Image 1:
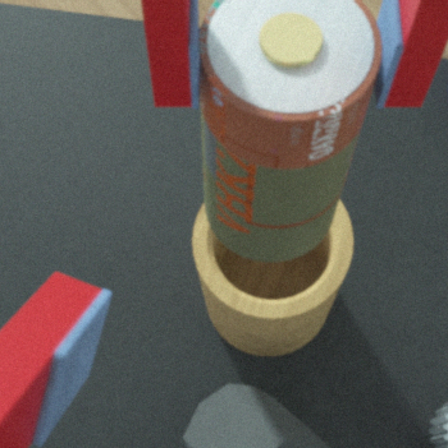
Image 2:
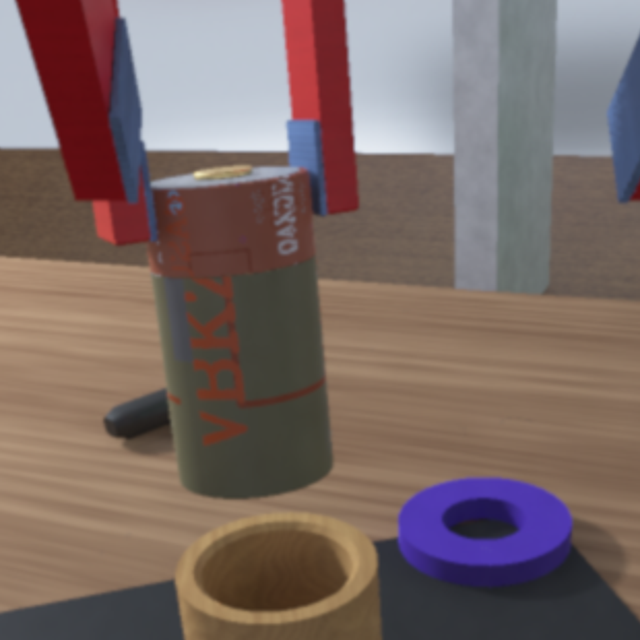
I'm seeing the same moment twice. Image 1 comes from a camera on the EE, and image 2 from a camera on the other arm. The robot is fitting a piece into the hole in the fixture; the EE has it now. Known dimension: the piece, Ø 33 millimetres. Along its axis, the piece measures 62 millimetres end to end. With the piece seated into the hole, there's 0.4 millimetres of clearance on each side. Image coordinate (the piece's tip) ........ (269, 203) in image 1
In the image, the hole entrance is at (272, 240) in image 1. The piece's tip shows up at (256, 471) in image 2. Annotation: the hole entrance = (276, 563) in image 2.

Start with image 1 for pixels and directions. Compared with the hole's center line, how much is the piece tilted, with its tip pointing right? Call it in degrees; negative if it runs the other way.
-2

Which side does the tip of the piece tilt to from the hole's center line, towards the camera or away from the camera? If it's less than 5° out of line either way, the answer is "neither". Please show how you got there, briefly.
If it were straight, the piece would be seen about 20° from end-on
It's seen about 28° from end-on
Its top leans 28 - 20 = 8° away from the camera, so its tip points towards the camera
Answer: Towards

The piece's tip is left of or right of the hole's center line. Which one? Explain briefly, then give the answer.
Tip at (269, 203), hole at (272, 240)
Gap along the axis ≈ 22.3 mm
Pushed straight in, it lands at (267, 231)
Its miss has a component of 5.3 px left
Scale that way ≈ 3.58 px/mm
Offset = 5.3 / 3.58 = 1.5 mm
Answer: Left

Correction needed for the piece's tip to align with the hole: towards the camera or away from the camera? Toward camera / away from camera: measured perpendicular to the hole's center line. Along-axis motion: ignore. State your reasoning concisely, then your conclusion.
Image 1: tip at (269, 203), hole at (272, 240)
Image 2: tip at (256, 471), hole at (276, 563)
Let g be the gap along the axis, d the offset away from image 1's camera, and s the offset to the right in image 1
s ≈ -1.5 mm
In image 1 it looks 9.2 mm out along the axis: 0.31 g + 0.95 d + 0.01 s = 9.2
In image 2 it looks 19.9 mm out along the axis: 0.84 g + 0.53 d + 0.12 s = 19.9
Solving: g = 22.4 mm, d = 2.4 mm
Answer: Towards

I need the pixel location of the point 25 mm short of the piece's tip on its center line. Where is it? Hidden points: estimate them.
(276, 150)

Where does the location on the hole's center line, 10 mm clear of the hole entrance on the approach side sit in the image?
(273, 228)

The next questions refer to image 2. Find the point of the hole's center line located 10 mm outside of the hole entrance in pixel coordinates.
(271, 525)

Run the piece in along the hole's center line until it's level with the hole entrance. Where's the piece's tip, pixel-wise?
(266, 559)

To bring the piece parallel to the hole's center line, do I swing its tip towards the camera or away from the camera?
Away

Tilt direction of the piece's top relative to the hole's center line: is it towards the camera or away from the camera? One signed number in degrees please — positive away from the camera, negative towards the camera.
8
